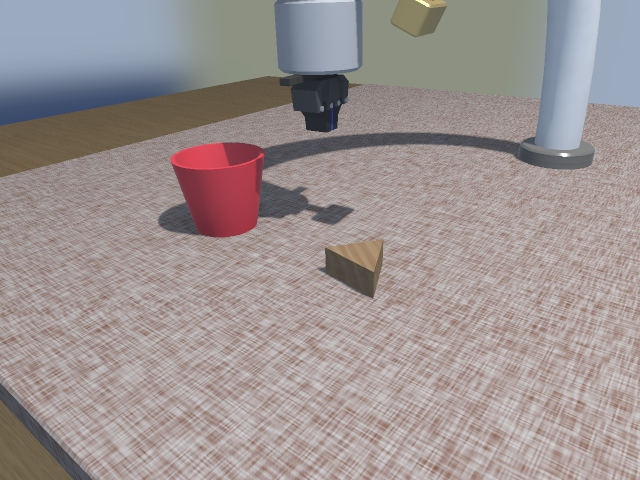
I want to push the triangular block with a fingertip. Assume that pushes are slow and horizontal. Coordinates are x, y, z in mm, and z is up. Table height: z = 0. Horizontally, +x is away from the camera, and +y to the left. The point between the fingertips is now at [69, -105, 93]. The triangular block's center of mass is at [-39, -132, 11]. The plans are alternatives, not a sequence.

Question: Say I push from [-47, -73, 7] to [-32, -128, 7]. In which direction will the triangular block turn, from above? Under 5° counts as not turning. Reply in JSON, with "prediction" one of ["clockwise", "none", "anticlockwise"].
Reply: {"prediction": "clockwise"}

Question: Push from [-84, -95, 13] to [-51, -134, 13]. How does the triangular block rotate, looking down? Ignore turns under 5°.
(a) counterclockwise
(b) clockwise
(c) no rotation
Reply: a
